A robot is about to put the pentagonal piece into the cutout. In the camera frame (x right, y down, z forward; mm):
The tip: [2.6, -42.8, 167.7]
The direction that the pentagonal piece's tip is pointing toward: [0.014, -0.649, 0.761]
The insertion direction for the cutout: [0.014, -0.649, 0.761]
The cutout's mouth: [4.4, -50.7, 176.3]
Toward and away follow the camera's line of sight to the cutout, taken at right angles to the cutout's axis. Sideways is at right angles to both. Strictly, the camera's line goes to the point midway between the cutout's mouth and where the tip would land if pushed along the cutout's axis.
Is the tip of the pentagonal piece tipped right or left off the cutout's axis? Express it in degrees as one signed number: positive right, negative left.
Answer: 0
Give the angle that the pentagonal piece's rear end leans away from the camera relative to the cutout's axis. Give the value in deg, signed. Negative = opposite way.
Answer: 0
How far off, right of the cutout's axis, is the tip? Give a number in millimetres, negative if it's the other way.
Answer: -1.6
